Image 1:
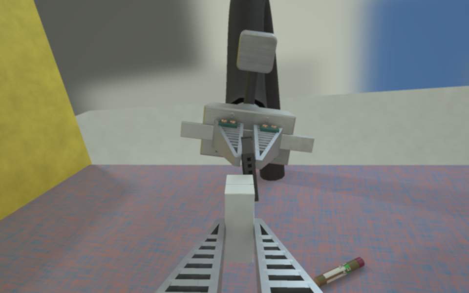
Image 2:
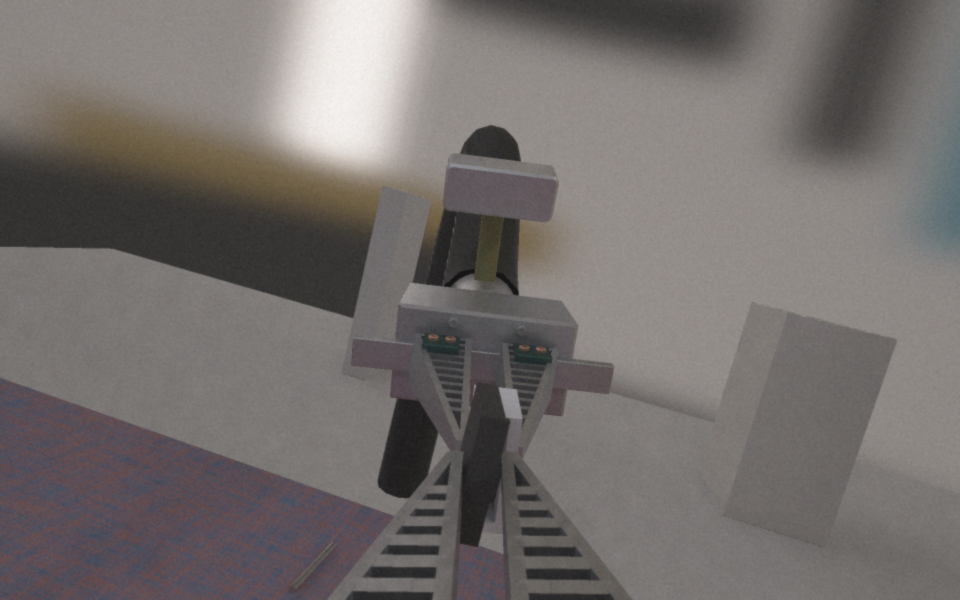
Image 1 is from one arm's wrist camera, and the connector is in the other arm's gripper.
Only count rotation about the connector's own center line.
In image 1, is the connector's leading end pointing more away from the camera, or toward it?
Toward
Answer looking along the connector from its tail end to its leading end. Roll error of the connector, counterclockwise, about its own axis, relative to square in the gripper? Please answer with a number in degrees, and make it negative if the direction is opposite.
-12.9
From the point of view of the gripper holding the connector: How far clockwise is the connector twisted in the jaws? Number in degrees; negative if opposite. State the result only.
12.9
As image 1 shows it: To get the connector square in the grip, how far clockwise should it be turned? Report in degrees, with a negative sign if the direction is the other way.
12.9
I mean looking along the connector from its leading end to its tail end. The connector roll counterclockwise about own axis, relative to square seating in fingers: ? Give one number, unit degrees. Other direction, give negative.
12.9
